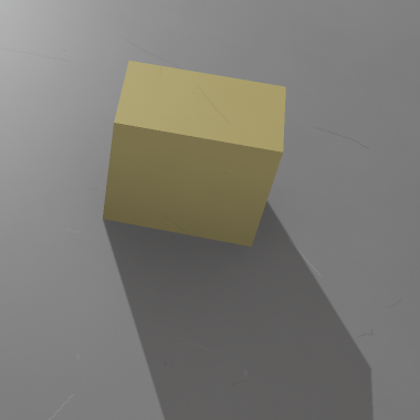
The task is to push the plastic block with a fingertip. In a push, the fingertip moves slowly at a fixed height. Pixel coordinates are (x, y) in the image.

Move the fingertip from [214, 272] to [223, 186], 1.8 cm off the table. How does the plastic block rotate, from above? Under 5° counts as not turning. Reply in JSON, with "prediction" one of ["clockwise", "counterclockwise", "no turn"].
{"prediction": "counterclockwise"}
